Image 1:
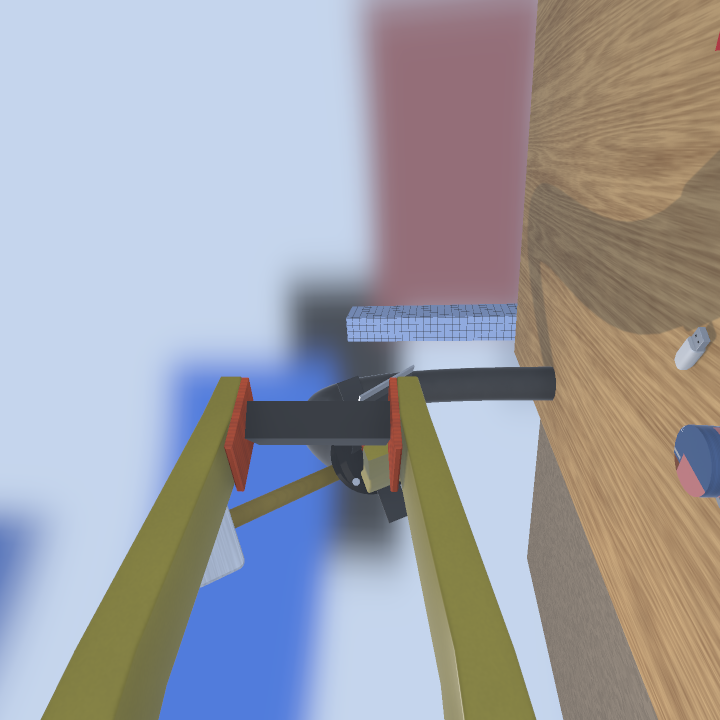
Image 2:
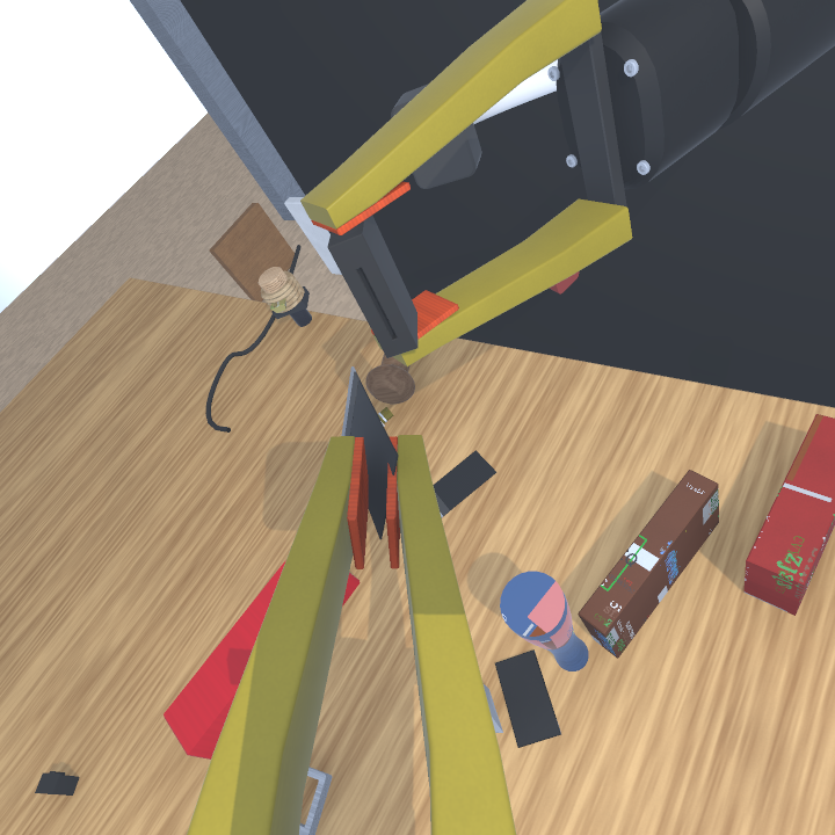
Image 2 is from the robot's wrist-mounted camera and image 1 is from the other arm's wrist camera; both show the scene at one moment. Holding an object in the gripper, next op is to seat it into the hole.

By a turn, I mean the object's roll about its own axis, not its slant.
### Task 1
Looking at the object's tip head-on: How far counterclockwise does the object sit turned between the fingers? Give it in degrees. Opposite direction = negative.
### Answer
12.3
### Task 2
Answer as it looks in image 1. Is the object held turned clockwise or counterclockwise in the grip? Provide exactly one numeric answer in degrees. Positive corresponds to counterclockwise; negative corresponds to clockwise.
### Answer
12.3
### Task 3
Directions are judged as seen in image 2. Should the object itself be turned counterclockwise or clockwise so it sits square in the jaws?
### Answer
counterclockwise
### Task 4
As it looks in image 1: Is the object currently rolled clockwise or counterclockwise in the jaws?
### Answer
counterclockwise
